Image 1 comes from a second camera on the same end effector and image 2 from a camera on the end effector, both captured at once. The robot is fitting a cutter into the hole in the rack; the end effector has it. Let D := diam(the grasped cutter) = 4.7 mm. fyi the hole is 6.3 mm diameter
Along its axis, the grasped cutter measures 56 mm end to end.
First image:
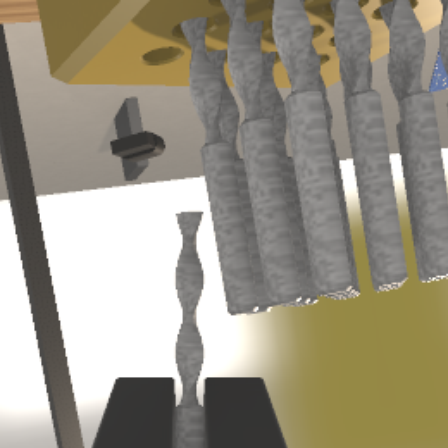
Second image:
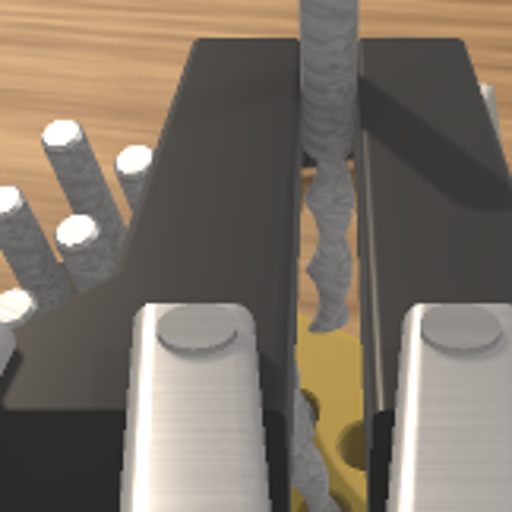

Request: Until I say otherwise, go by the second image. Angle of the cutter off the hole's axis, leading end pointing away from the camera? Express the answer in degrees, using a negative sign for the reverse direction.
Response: +7.5
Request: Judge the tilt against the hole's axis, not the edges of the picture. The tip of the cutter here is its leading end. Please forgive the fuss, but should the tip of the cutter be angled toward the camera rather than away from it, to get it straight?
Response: Yes
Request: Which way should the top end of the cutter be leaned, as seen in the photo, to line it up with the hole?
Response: Left
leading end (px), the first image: [189, 213]
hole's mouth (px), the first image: [162, 56]
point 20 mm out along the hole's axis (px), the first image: [184, 184]
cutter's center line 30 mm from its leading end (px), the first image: [189, 401]
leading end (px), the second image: [328, 323]
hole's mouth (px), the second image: [365, 444]
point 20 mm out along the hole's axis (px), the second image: [336, 347]
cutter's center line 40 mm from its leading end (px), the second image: [328, 75]
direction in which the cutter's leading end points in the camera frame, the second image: [0.00, 0.64, 0.77]
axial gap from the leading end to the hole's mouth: 24 mm
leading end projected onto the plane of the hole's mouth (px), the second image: [365, 445]
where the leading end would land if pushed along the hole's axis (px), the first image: [162, 56]
